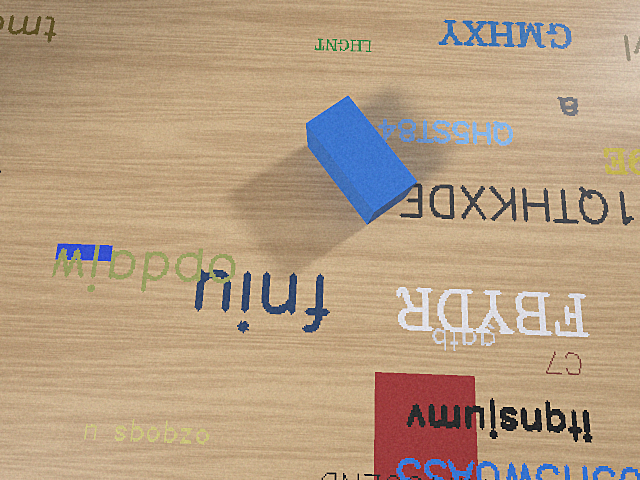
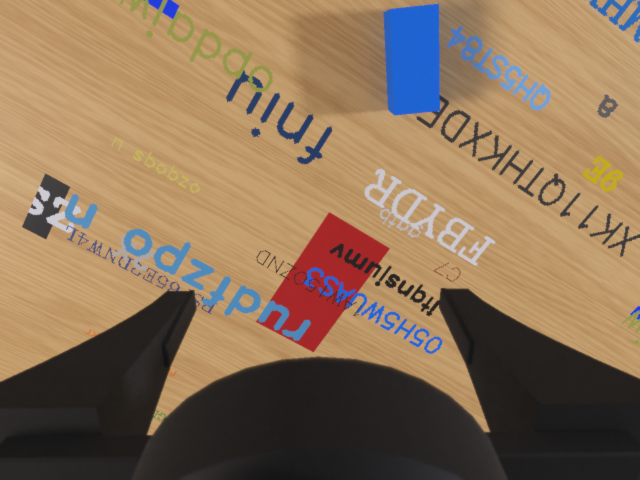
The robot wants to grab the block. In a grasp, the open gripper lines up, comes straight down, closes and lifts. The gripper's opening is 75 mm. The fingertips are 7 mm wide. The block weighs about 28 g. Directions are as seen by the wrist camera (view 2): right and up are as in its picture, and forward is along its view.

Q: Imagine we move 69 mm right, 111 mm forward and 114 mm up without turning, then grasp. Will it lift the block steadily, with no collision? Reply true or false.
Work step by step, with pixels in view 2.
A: Open fingertips: [377, 59] and [517, 58]
Their height above the table: 13 mm
Way in: clear.
The fingers overlap it by 12 mm from their tips.
Width at the pads: 23 mm
Once gripped, the pads press on it head-on.
Weight: about 28 g
Center of mass: [411, 61], 1 mm horizontally from the middle of where it's gripped
The pads can hold that.
Answer: true

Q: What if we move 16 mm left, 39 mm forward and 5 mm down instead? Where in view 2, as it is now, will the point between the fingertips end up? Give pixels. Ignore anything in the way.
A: [275, 300]

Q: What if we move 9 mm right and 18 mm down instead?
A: [346, 357]

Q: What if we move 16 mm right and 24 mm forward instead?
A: [364, 290]

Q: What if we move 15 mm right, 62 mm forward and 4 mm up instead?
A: [352, 272]
